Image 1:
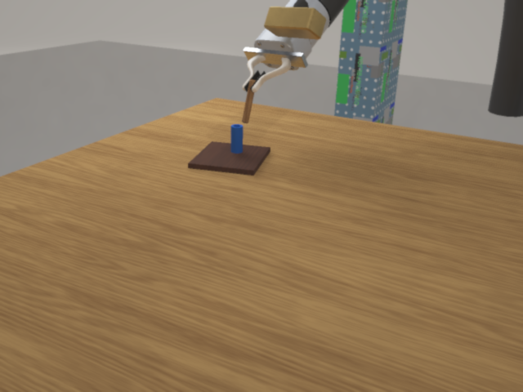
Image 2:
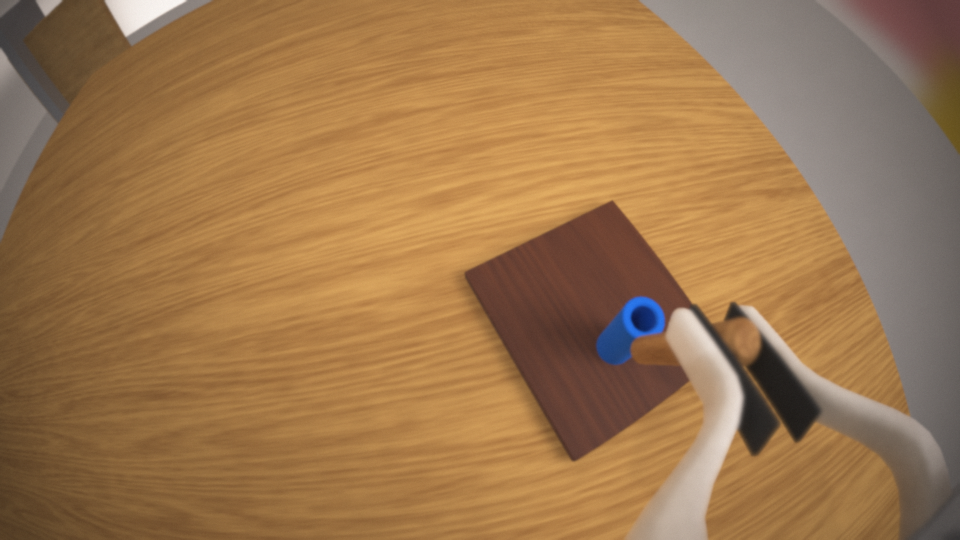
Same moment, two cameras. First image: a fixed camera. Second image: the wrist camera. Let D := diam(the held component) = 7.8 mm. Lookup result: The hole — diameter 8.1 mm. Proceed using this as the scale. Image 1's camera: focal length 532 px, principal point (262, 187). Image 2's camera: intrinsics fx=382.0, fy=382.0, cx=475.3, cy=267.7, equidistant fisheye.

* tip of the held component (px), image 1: (244, 123)
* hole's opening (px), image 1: (237, 125)
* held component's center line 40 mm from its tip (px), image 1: (251, 87)
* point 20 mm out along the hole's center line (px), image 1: (237, 108)
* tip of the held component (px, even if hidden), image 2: (641, 349)
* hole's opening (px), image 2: (644, 317)
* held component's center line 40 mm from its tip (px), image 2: (719, 344)
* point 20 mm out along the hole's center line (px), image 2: (671, 289)
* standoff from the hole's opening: 1.8 mm
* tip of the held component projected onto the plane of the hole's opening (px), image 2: (639, 351)
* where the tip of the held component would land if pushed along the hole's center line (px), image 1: (244, 124)
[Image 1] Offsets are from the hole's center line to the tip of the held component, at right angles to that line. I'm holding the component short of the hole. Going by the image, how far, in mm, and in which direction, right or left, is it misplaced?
8.9 mm, right
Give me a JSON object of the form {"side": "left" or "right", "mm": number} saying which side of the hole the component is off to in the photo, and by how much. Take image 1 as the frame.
{"side": "right", "mm": 8.9}
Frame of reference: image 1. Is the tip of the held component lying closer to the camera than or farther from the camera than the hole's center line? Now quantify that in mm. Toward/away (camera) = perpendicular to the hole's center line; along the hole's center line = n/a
farther, 5.2 mm
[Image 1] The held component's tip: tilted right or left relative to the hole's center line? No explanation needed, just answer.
left
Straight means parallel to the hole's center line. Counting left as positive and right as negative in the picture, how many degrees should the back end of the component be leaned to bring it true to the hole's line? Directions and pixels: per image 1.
10.2°
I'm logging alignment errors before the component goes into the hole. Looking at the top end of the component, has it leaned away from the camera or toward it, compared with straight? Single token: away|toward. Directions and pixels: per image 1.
away
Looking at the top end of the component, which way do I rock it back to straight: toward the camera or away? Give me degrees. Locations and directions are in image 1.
Toward the camera, 9.8°
